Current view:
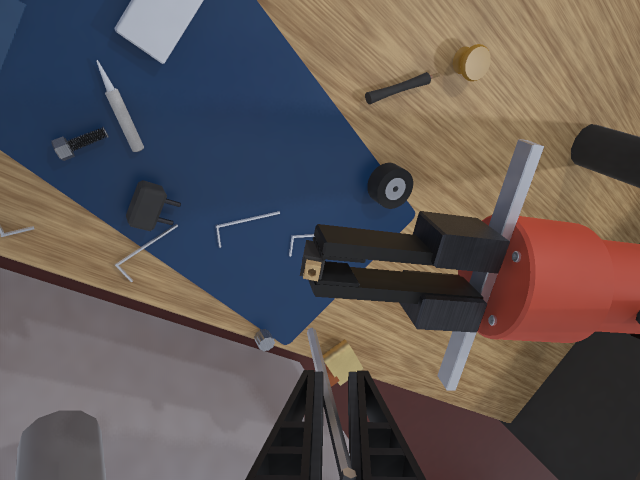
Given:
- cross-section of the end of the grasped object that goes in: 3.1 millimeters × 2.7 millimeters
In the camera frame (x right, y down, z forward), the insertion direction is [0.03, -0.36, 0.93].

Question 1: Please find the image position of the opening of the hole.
(311, 272)
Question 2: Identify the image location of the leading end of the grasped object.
(311, 331)
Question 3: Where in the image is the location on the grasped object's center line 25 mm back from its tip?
(321, 370)
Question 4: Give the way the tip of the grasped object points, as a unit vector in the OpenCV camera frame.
[-0.13, -0.27, 0.95]
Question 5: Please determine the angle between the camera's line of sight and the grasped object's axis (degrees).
27°
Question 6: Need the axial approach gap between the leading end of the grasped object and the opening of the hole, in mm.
44.1 mm
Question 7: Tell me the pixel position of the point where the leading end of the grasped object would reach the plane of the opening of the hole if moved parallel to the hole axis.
(316, 274)
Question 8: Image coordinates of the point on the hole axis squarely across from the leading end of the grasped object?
(305, 329)
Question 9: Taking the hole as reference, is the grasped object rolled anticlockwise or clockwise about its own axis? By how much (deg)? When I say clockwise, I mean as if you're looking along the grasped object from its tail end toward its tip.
Can't tell exactly from this view: somewhere between 27° clockwise and 9° anticlockwise. A closer look or another angle would help.
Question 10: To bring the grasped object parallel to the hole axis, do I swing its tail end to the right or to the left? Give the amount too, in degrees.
left, 9°
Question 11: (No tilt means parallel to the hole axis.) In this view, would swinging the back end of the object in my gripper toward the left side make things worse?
No
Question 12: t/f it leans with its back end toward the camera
true
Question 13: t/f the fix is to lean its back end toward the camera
false
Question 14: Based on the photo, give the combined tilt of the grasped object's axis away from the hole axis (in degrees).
11°
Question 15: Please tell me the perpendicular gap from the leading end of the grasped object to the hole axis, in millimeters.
2.1 mm
